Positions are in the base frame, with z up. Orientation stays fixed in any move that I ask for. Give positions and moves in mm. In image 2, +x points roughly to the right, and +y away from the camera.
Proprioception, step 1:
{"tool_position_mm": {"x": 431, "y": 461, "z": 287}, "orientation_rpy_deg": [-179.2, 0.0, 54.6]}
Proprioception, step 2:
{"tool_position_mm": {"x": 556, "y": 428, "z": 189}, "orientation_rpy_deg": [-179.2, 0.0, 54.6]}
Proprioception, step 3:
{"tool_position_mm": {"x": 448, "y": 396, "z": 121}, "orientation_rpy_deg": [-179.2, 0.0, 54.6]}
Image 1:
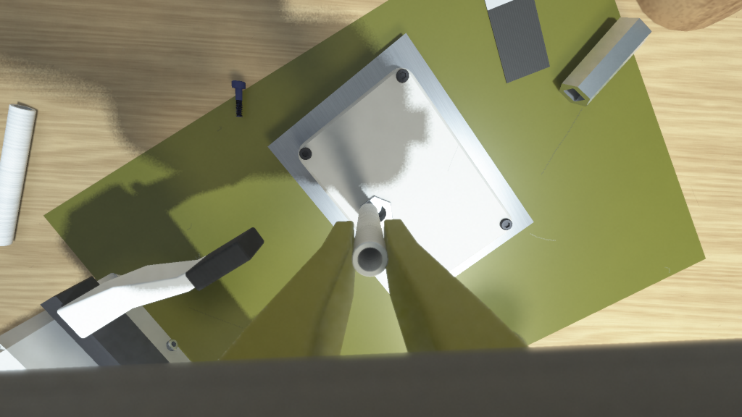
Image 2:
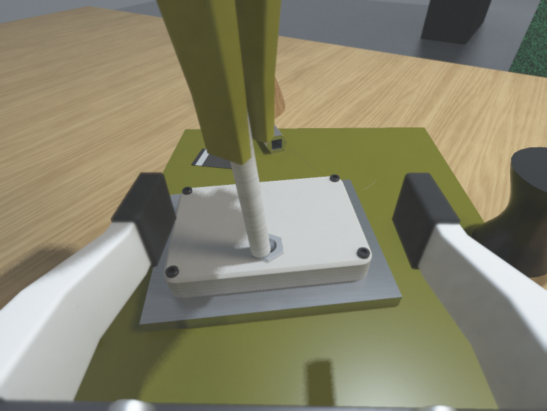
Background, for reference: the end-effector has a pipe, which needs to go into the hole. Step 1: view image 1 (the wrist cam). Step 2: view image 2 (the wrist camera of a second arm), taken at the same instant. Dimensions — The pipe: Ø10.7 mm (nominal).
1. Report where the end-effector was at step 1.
{"x": 431, "y": 461, "z": 287}
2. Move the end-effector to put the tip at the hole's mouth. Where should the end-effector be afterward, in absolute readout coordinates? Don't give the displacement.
{"x": 451, "y": 399, "z": 120}
